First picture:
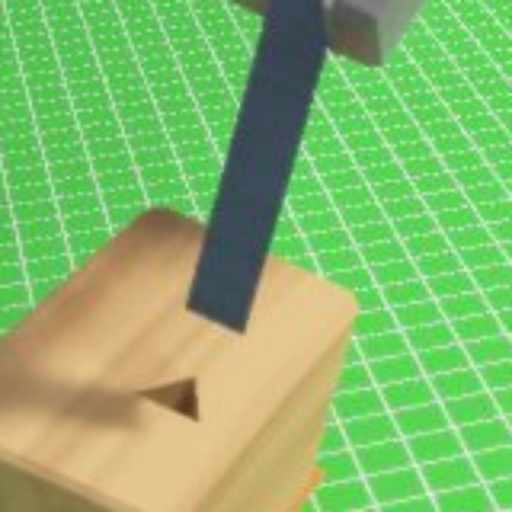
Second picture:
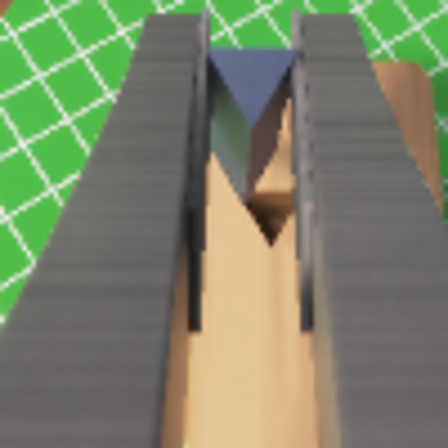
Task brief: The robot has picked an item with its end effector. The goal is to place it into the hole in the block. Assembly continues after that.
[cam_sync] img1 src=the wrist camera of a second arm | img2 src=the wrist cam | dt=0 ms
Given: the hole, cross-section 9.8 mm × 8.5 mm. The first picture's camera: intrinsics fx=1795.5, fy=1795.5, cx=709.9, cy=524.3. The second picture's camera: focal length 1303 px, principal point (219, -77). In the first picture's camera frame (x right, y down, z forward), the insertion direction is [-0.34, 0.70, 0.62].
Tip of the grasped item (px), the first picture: (222, 316)
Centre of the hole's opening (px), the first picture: (176, 397)
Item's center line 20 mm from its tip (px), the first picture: (261, 178)
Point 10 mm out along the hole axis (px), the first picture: (188, 340)
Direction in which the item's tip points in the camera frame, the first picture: [-0.37, 0.80, 0.46]
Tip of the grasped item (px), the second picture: (243, 170)
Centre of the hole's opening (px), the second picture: (270, 209)
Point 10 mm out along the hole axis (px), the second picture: (271, 185)
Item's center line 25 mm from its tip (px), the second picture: (246, 135)
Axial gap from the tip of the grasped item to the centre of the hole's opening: 16.0 mm
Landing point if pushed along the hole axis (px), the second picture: (243, 209)
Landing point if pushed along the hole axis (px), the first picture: (201, 408)
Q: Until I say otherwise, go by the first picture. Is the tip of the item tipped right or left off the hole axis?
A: Left
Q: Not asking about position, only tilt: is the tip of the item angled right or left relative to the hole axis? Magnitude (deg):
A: 3° left
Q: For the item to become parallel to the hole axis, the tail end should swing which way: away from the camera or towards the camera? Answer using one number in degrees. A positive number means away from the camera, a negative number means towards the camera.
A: -10
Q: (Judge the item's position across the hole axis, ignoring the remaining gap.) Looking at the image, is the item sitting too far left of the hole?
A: No
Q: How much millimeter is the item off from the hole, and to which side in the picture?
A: 3.5 mm to the right
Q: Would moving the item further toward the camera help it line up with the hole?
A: No
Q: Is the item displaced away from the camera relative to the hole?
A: No
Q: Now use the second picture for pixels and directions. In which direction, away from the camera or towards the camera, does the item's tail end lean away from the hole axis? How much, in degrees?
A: 11° towards
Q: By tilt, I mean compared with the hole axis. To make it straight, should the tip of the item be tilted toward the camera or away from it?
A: The tip should be tilted 11° toward the camera.
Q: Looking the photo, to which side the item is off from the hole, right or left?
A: Left
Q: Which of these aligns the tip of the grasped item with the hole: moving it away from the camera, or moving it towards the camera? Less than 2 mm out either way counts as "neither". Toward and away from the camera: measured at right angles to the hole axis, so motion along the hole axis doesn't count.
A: neither
